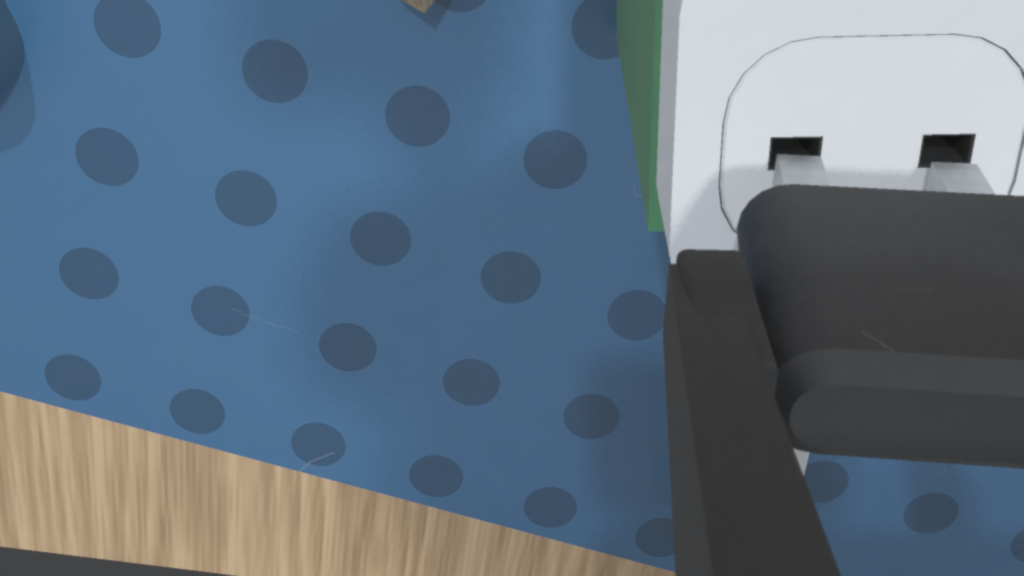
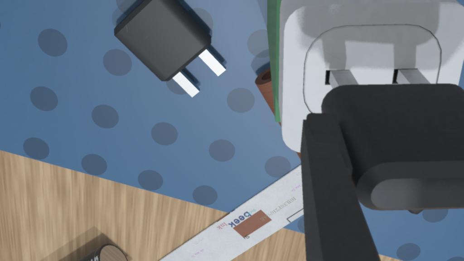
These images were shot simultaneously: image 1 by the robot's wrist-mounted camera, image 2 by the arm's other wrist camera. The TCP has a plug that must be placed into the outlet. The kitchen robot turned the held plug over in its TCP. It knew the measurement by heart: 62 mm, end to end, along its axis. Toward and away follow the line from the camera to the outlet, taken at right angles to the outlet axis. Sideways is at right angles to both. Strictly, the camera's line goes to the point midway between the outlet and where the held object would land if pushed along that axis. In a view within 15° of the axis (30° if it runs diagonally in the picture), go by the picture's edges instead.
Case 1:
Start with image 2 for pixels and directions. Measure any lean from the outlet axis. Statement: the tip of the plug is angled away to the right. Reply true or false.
false
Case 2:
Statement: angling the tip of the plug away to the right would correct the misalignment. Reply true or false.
true
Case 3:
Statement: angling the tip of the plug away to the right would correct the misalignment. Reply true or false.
true
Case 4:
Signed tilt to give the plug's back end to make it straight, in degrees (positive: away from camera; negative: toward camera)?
-2°
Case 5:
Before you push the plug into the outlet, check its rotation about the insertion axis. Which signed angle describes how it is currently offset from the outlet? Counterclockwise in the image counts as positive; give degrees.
-2°
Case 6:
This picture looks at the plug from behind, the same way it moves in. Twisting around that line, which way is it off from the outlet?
Clockwise.
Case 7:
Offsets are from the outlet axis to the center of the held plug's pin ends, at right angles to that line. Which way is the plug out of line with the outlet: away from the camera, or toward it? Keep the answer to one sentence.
It is out of line toward the camera.
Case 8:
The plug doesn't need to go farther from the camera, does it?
Yes, it does.
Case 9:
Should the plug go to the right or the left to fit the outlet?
It should go to the left.
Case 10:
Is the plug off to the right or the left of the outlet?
It's off to the right.
